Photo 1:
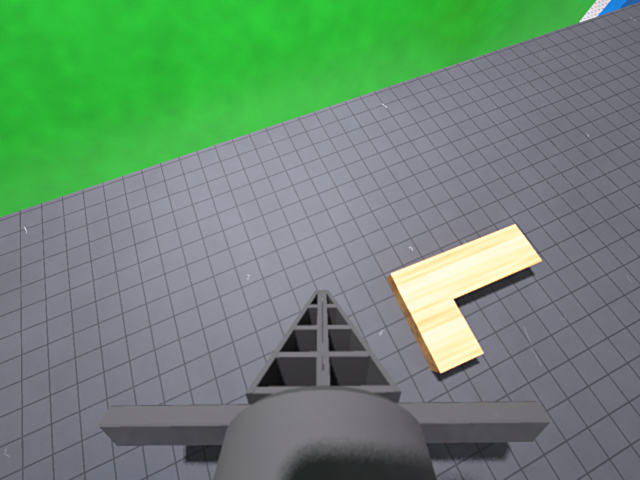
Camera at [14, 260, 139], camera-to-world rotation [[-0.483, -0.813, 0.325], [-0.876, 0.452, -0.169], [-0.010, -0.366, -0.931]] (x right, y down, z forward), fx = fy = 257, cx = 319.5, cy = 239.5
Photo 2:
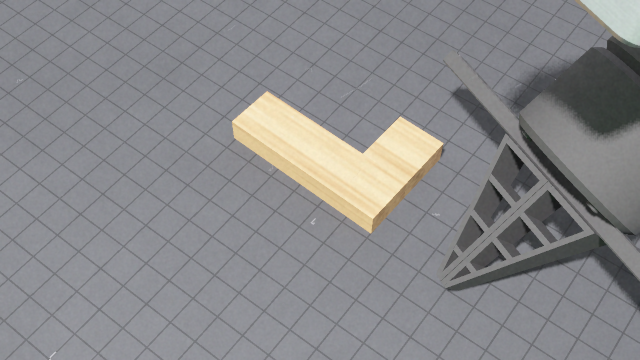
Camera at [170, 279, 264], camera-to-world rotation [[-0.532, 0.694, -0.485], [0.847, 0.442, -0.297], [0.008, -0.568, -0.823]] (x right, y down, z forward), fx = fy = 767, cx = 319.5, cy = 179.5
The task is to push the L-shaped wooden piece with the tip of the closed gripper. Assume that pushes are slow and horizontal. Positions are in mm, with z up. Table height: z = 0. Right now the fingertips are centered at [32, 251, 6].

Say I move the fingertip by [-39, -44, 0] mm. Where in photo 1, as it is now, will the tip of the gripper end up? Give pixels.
[439, 325]

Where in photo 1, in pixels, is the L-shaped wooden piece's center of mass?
[456, 285]

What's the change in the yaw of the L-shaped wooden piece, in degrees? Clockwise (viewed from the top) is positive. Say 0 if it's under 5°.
-16
